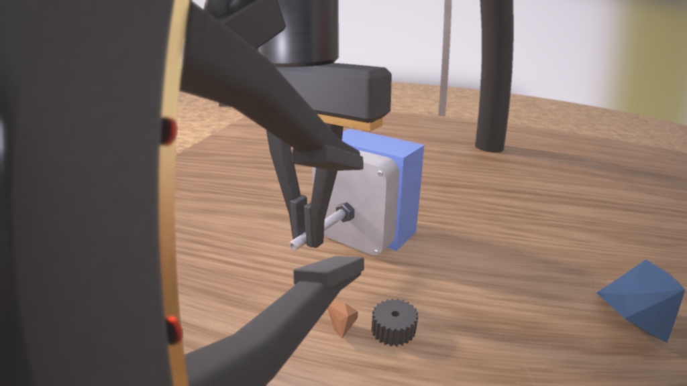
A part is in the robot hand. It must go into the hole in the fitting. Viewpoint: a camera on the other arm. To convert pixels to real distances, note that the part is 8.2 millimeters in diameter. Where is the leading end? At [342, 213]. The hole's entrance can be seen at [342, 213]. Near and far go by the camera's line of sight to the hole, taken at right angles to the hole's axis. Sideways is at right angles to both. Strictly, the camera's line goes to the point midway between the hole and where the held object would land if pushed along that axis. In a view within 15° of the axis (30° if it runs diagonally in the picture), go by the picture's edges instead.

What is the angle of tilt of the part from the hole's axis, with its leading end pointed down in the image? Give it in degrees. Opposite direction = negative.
0
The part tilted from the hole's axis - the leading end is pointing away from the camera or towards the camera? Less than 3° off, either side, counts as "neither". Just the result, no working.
neither
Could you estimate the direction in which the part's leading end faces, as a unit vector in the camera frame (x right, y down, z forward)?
[0.59, -0.36, 0.73]
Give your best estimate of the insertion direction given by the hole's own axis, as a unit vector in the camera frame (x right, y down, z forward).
[0.59, -0.36, 0.73]
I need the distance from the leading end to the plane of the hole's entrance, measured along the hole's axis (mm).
0.1
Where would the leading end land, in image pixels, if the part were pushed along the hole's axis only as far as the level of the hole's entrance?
[342, 213]
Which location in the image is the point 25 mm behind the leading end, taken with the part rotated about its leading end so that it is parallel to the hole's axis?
[324, 225]
